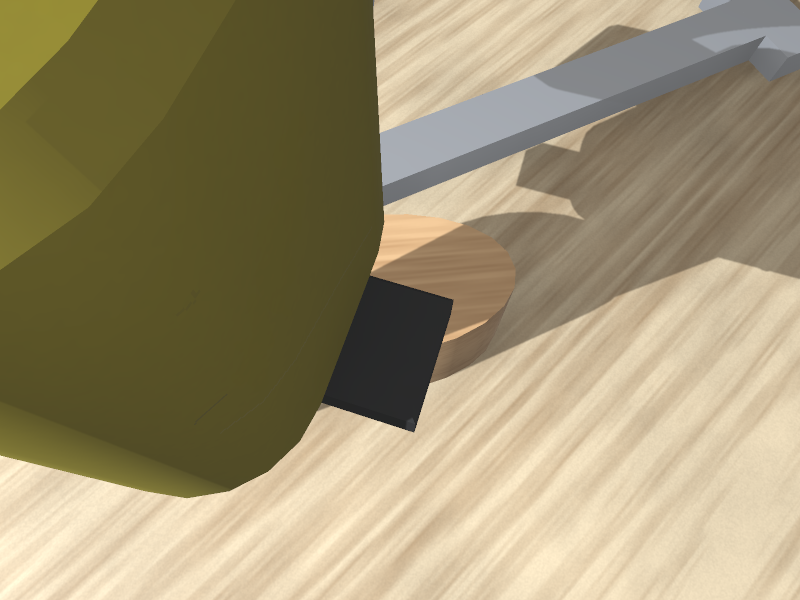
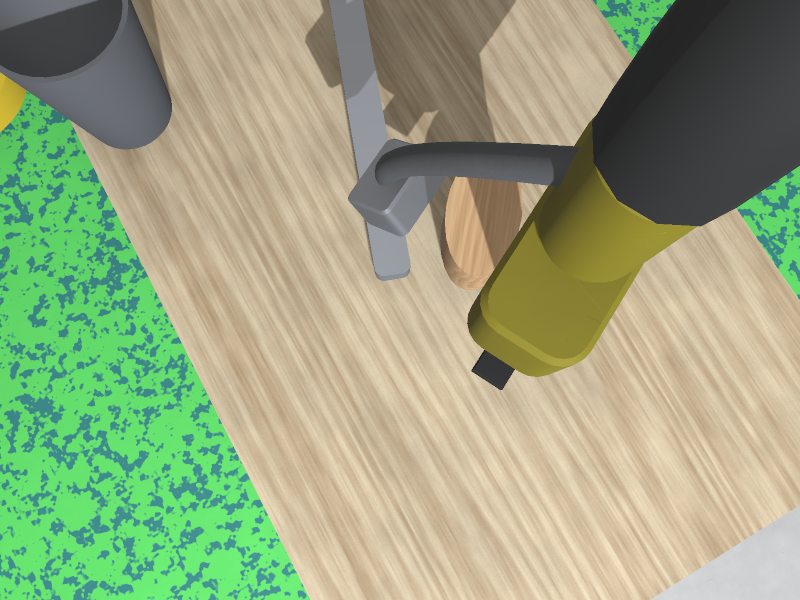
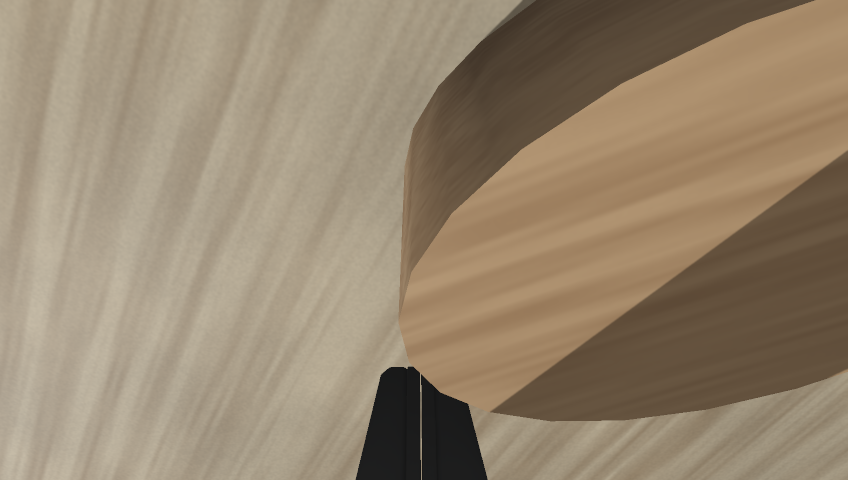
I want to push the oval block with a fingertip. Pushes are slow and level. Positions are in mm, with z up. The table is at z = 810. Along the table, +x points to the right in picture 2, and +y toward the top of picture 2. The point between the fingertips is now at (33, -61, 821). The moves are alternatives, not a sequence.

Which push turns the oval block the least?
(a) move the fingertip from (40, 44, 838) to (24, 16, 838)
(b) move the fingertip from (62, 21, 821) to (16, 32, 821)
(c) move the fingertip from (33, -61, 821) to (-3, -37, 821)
(a)

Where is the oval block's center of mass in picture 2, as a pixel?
(479, 221)

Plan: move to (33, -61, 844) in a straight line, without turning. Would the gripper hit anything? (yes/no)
no
